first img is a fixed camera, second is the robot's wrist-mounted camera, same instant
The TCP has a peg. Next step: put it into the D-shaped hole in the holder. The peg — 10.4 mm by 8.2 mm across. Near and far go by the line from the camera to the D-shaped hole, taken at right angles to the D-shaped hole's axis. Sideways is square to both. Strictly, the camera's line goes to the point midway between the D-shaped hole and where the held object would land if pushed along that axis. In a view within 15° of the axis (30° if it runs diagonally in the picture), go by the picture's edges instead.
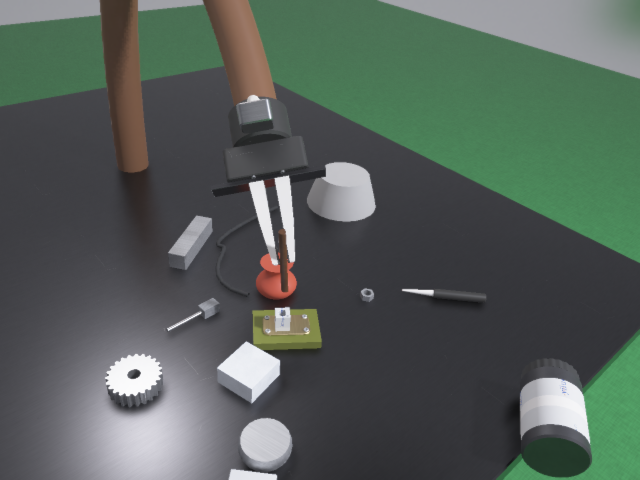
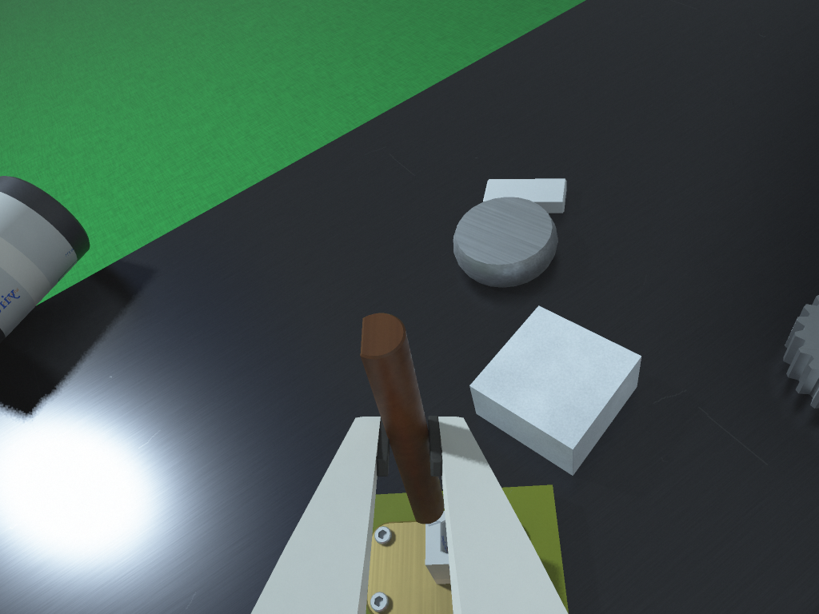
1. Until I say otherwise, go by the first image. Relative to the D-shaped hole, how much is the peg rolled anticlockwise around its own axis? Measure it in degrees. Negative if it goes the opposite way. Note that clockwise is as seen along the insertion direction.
1

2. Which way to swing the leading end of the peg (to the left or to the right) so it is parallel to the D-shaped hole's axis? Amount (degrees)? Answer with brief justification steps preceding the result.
Leading end at [285, 289]
50 mm back along its center line: [284, 255]
If it were straight, that would be at [287, 255]
The difference has a component of 3.2 px to the left
At about 0.91 px/mm, that's 3.2 / 0.91 = 3.5 mm
Its top leans asin(3.5 / 50) = 4° that way, so its leading end points to the right
So: 4° left

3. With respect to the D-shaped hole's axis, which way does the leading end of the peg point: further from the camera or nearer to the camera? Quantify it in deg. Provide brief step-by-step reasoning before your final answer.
If it were straight, the peg would be seen about 50° from end-on
It's seen about 49° from end-on
Its top leans 50 - 49 = 1° nearer to the camera, so its leading end points further from the camera
So: 1° further

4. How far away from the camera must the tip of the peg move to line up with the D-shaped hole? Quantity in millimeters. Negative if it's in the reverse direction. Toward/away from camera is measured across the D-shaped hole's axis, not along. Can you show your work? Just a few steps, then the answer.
The first image: leading end at [285, 289], D-shaped hole at [282, 312]
The second image: leading end at [426, 506], D-shaped hole at [451, 536]
Let g be the gap along the axis, d the offset away from the first image's camera, and s the offset to the right in the first image
s ≈ 2.0 mm
In the first image it looks 26.2 mm out along the axis: 0.73 g + 0.68 d = 26.2
In the second image it looks 10.1 mm out along the axis: 0.35 g - 0.82 d + 0.45 s = 10.1
Solving: g = 33.2 mm, d = 2.9 mm
So: -2.9

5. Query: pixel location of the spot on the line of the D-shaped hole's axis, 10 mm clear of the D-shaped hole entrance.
[283, 306]

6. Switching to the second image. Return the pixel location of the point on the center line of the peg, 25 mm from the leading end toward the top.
[415, 468]

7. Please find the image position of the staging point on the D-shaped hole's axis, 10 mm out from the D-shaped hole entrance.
[446, 525]

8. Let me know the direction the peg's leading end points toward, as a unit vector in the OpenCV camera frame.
[0.13, 0.63, 0.77]

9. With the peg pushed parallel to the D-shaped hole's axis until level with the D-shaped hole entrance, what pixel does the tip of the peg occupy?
[444, 545]

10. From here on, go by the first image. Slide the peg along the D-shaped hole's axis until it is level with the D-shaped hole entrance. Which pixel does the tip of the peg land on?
[284, 311]

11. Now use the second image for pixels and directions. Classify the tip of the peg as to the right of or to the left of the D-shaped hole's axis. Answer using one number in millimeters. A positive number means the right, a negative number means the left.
-3.1

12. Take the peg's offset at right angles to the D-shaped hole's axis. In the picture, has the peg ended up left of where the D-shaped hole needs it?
Yes

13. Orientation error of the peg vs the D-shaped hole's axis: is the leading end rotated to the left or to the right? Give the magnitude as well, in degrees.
4° left

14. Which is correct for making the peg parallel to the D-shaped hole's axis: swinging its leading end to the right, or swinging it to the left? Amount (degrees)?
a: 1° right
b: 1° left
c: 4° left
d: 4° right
d
